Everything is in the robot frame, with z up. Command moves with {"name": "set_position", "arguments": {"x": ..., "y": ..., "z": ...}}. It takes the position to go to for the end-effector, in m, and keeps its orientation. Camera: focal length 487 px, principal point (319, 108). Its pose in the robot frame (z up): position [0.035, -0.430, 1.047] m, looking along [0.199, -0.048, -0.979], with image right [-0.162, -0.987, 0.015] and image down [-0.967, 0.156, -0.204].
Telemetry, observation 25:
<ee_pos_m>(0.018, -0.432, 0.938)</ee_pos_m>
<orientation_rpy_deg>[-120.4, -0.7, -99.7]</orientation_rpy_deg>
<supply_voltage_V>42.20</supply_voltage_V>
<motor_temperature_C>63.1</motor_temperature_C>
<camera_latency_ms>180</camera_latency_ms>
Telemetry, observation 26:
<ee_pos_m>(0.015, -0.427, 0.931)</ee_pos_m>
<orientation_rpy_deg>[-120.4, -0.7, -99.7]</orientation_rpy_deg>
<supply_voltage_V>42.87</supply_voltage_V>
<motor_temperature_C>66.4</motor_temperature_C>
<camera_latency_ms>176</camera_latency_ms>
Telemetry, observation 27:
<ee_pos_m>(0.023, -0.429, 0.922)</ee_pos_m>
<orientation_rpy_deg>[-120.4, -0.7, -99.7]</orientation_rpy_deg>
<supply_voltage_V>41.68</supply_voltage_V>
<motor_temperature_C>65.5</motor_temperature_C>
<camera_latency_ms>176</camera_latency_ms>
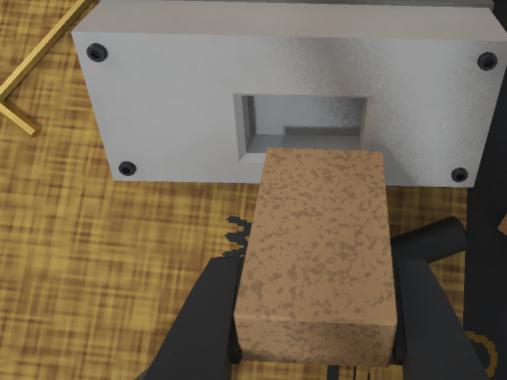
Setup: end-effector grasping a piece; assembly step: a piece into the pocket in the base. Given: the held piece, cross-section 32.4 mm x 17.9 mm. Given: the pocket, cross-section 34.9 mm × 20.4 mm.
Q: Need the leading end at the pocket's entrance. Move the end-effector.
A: {"name": "set_position", "arguments": {"x": 0.035, "y": -0.425, "z": 0.928}}
